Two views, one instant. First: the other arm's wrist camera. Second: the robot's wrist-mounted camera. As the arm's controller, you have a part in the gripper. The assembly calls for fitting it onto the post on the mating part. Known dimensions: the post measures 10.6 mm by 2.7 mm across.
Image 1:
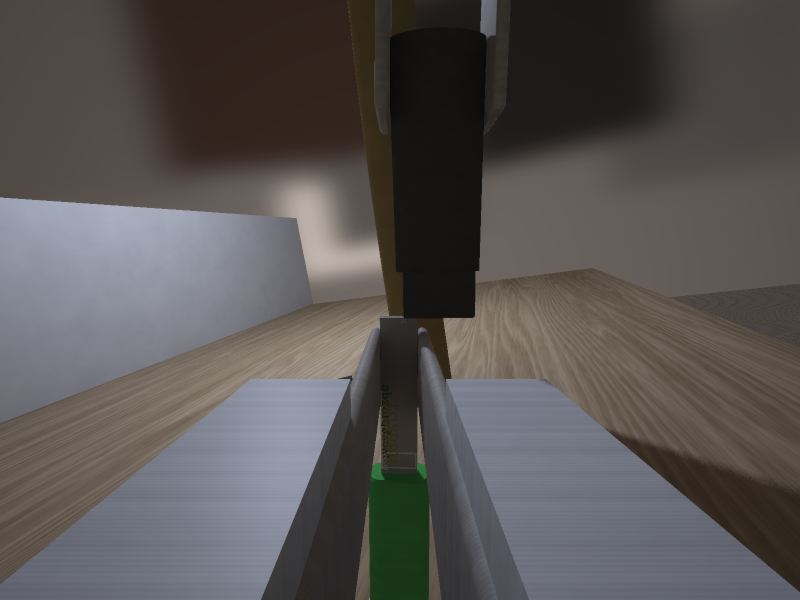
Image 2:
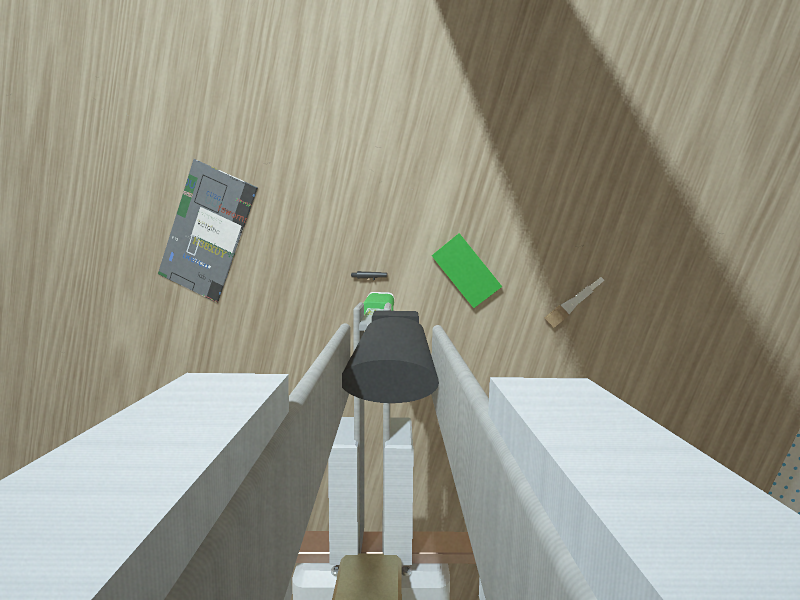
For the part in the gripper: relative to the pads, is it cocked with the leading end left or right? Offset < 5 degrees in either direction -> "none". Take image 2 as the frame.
none
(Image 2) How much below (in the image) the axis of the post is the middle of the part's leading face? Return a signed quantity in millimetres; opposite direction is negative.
-2.0
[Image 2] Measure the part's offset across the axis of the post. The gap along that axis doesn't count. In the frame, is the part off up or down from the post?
up
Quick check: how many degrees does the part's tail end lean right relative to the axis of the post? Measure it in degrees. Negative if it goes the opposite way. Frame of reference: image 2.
-0.9
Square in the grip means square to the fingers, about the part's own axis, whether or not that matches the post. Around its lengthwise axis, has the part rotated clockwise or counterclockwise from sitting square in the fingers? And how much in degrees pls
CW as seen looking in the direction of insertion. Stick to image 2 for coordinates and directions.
0.0 degrees
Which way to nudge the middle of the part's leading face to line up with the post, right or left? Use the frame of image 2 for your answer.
Left
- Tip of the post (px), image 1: (399,317)
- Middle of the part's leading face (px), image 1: (437,314)
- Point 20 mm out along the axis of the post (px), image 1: (398,244)
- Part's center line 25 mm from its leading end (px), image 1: (437,225)
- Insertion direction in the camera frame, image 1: [0.00, 0.99, 0.14]
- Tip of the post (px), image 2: (371,327)
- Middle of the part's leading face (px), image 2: (395,323)
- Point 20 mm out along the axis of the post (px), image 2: (367,338)
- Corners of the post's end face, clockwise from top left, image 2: (359,324), (383,325), (382,331), (358,330)
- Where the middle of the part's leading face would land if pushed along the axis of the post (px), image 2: (395,323)
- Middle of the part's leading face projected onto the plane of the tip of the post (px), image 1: (437,315)
